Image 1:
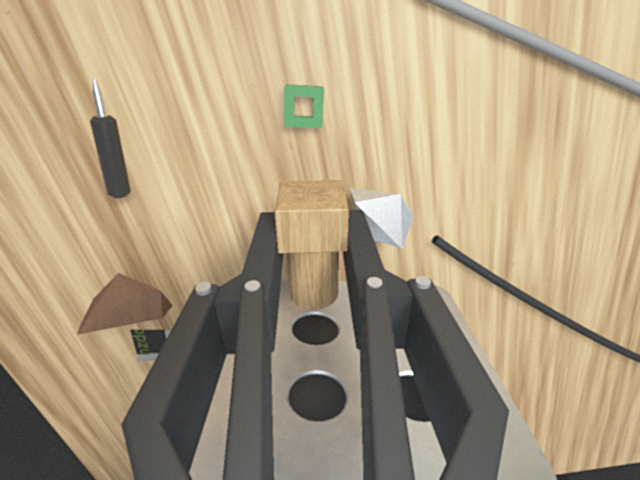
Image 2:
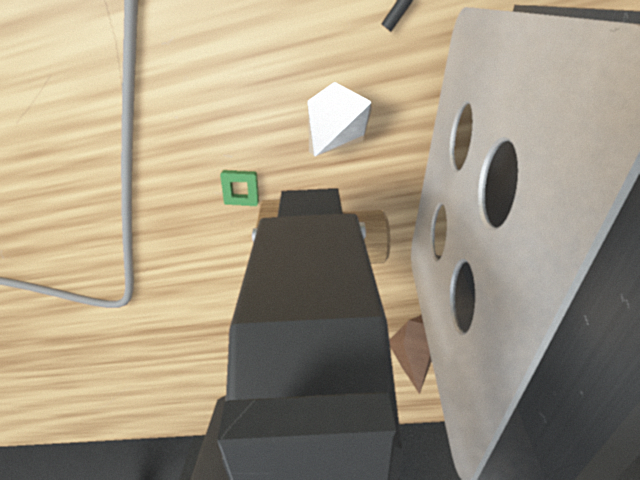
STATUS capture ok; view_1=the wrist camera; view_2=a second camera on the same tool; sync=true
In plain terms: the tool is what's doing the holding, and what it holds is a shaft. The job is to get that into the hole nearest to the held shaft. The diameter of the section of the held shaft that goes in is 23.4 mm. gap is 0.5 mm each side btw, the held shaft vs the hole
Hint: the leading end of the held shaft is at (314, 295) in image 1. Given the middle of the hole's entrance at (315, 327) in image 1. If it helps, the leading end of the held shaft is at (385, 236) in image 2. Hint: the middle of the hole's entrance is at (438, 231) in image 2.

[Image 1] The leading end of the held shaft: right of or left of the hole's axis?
left
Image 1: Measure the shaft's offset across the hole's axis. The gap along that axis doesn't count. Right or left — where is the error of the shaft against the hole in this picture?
Left
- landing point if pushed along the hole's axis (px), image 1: (312, 332)
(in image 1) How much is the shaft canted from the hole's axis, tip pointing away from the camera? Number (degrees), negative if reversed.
6
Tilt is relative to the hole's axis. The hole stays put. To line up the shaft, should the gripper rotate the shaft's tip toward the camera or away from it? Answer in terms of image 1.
Rotate the tip 6° toward the camera.
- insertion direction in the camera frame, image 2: [1.00, 0.06, -0.05]
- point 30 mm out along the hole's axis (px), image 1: (318, 279)
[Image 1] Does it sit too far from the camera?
No.
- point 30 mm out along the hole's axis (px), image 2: (369, 227)
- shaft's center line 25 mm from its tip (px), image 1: (312, 253)
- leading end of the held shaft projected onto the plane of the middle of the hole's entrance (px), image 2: (438, 239)
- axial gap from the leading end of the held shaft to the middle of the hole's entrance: 23 mm
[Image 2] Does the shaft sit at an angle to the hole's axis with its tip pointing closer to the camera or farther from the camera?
farther
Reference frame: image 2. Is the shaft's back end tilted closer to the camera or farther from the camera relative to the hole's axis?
closer
